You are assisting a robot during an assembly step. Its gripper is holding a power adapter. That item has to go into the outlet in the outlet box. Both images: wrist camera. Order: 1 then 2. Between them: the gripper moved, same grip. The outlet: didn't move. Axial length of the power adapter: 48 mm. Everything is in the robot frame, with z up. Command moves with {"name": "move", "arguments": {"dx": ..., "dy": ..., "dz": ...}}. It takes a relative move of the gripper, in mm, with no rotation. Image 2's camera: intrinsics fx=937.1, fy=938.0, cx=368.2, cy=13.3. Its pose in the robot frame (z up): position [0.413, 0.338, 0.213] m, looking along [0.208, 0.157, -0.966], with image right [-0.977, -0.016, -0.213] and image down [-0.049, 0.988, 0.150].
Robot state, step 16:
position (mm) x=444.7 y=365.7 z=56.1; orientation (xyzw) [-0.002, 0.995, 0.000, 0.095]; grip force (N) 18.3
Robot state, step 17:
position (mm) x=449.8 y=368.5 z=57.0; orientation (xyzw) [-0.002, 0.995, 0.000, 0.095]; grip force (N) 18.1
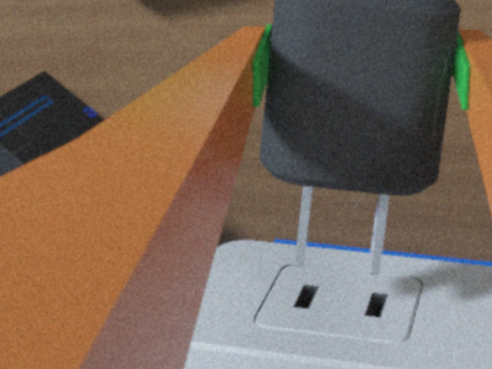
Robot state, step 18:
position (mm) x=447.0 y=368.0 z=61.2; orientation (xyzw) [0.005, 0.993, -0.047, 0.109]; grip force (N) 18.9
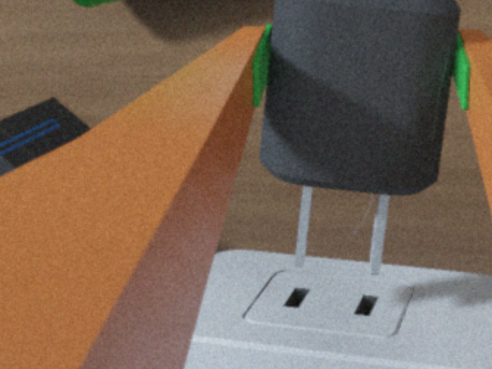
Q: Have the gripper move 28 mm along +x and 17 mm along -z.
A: {"name": "move", "arguments": {"dx": 28.0, "dy": 0.0, "dz": -17.0}}
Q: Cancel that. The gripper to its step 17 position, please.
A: {"name": "move", "arguments": {"dx": 2.8, "dy": 0.5, "dz": -4.2}}
